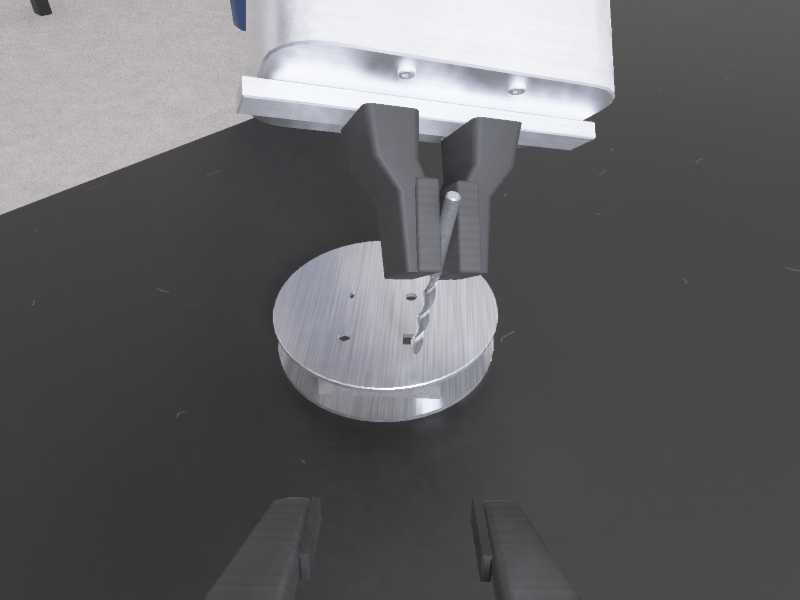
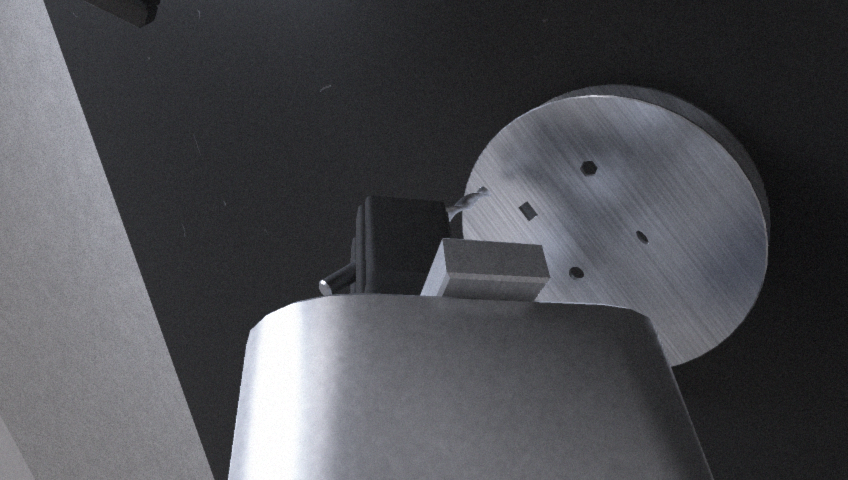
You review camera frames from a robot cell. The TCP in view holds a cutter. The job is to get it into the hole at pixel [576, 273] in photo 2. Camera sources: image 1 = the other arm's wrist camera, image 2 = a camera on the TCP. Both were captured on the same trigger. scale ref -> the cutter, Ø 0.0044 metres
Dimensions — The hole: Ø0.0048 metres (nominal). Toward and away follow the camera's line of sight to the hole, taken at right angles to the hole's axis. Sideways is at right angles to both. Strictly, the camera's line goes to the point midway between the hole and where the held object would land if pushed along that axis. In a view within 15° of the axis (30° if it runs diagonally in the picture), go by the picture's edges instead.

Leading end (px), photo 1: x=414, y=349
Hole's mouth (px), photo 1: x=411, y=296
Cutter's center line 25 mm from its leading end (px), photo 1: x=427, y=298
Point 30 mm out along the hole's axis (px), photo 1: x=412, y=235
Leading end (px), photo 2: x=486, y=191
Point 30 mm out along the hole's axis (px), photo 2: x=541, y=321
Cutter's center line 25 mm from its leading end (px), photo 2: x=434, y=222
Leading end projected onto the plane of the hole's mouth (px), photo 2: x=496, y=183
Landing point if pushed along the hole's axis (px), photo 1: x=414, y=364

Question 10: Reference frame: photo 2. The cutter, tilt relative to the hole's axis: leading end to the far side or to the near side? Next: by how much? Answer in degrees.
Near side, 8°

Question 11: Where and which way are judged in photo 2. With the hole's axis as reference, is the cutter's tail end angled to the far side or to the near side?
Far side

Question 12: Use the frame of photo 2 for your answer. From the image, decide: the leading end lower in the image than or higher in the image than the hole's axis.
Higher
